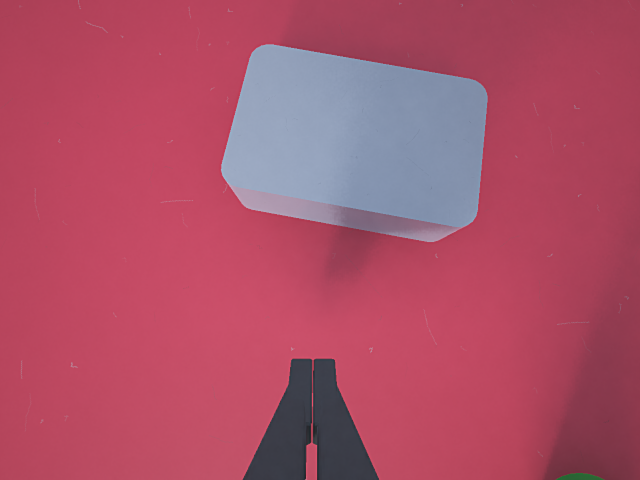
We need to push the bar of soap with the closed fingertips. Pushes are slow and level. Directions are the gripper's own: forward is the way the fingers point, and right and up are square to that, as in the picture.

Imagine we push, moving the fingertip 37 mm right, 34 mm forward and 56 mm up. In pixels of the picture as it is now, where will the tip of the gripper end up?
[421, 174]

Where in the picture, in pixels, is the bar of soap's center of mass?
[354, 148]

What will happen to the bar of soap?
It slides, and turns counterclockwise by about 20° (seen from above).
